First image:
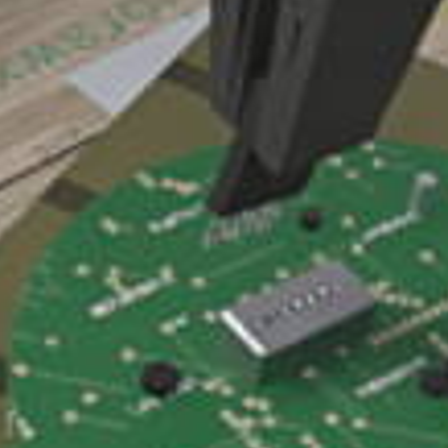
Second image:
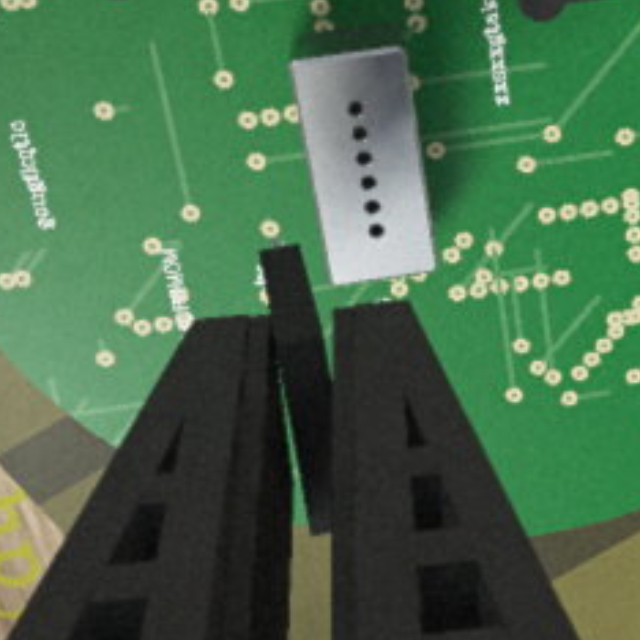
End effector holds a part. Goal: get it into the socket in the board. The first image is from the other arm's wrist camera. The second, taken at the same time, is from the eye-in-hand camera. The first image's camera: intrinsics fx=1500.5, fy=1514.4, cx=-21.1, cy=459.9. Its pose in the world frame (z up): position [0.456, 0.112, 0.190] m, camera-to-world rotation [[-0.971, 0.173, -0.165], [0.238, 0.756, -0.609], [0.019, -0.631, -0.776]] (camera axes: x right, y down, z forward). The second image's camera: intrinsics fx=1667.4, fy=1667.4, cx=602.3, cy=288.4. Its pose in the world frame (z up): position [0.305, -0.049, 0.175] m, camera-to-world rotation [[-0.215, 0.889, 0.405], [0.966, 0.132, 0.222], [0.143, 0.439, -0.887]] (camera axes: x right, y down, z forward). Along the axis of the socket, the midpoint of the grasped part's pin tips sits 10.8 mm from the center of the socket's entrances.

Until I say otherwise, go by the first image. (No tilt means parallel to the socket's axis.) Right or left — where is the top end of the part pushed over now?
It is pushed over to the right.
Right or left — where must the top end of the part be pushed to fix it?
It must be pushed to the left.
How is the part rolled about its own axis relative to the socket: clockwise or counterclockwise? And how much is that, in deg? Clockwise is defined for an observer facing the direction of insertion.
Clockwise, 1°
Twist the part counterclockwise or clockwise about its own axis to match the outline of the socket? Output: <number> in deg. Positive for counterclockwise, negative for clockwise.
+1
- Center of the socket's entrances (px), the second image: [366, 171]
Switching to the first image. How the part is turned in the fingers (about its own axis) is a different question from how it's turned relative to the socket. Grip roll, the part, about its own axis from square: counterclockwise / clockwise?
Counterclockwise
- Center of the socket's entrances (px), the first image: [301, 303]
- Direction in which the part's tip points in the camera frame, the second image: [-0.24, -0.31, 0.92]
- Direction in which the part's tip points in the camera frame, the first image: [-0.18, 0.59, 0.78]
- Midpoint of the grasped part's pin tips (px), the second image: [288, 306]
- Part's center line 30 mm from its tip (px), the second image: [316, 433]
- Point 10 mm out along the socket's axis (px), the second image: [368, 213]
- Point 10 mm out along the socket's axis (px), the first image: [313, 256]
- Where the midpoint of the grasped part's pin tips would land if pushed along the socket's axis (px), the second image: [290, 257]
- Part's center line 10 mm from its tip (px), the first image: [260, 187]
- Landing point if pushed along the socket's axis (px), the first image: [228, 287]
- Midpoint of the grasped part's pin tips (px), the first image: [238, 236]
